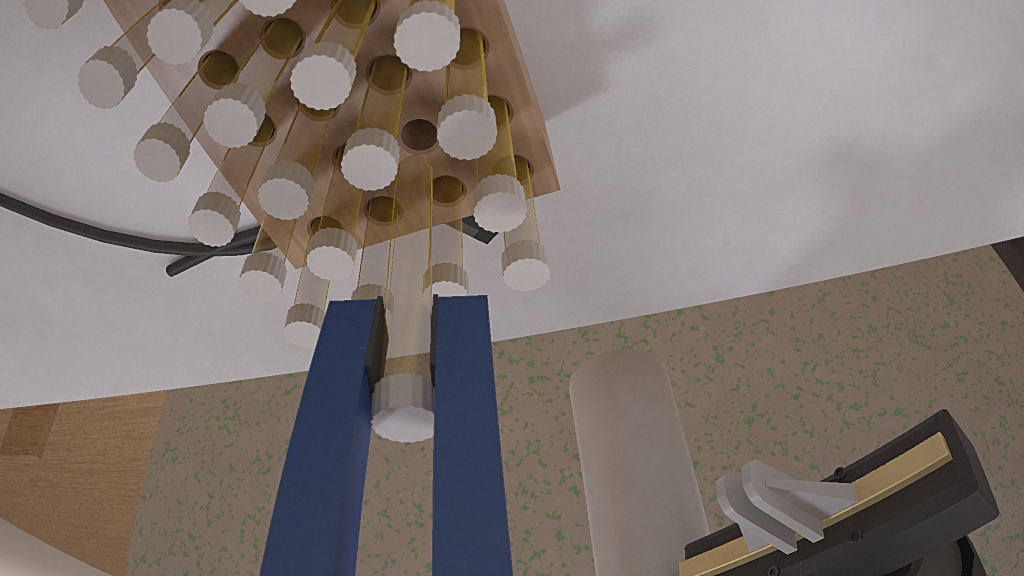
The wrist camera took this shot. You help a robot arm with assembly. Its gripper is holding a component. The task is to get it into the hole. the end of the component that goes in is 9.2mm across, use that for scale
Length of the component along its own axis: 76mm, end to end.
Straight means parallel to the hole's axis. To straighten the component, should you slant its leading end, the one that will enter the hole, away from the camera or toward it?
toward
